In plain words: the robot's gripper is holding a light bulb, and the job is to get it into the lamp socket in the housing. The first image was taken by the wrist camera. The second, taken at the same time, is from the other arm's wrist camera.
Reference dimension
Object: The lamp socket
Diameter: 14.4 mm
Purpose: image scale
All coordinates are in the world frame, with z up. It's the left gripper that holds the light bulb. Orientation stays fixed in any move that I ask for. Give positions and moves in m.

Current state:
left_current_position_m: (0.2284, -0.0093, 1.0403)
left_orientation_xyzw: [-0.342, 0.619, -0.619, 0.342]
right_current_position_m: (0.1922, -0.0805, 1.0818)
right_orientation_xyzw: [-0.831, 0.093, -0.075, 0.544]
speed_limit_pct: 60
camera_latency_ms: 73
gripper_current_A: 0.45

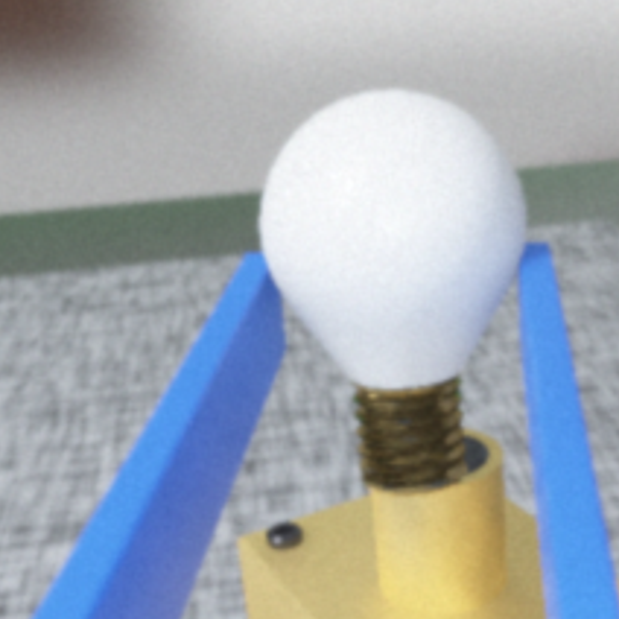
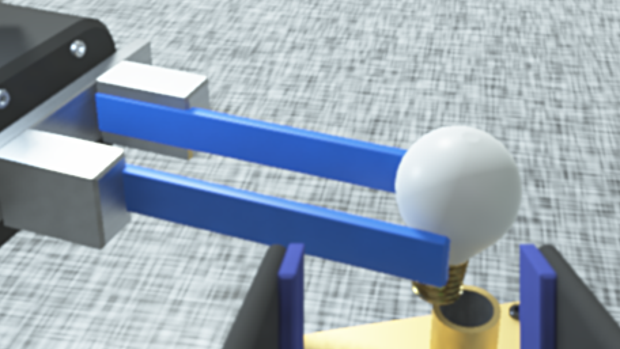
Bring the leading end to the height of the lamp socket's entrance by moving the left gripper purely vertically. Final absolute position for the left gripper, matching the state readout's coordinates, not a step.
(0.2284, -0.0093, 1.0385)

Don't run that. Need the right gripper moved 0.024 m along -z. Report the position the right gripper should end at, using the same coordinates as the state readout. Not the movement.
(0.1922, -0.0805, 1.0578)

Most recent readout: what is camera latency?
73 ms
